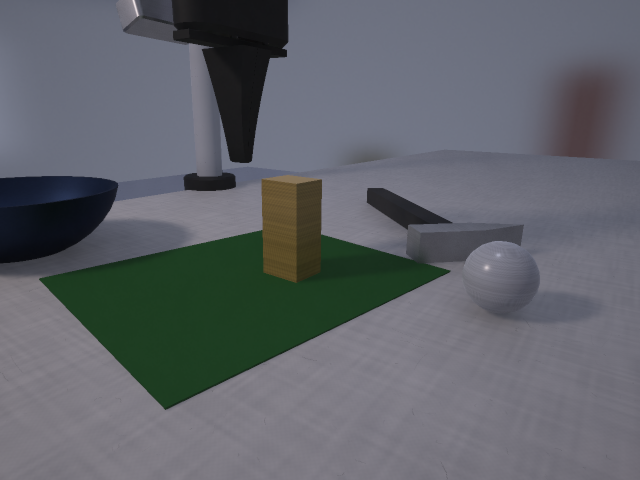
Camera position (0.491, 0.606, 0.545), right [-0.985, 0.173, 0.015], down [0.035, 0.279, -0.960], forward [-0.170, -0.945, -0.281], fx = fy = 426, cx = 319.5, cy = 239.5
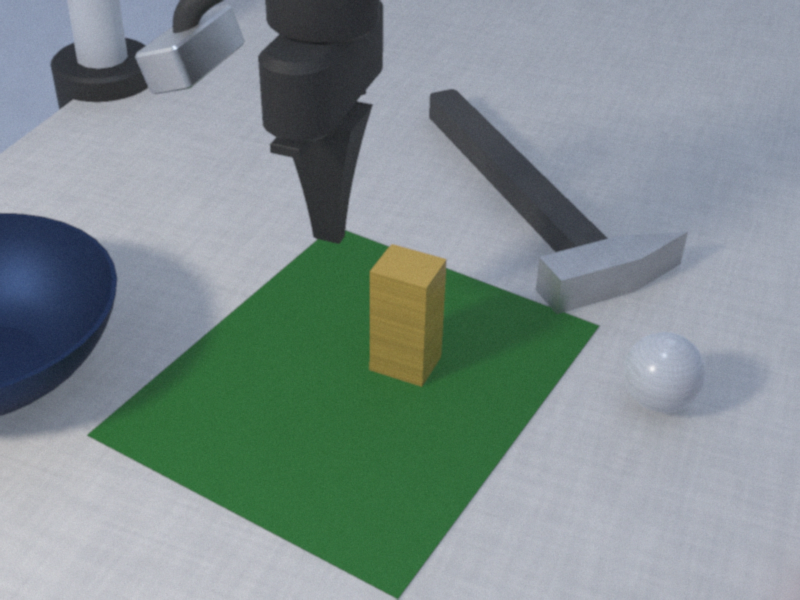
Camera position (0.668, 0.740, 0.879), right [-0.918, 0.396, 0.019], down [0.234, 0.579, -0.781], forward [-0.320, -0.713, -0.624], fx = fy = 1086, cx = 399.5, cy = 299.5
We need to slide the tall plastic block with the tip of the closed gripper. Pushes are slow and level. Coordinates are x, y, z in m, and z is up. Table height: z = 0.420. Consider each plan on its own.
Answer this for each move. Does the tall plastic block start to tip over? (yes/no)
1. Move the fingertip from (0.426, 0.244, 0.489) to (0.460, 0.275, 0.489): yes
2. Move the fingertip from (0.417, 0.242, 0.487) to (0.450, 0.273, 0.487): yes
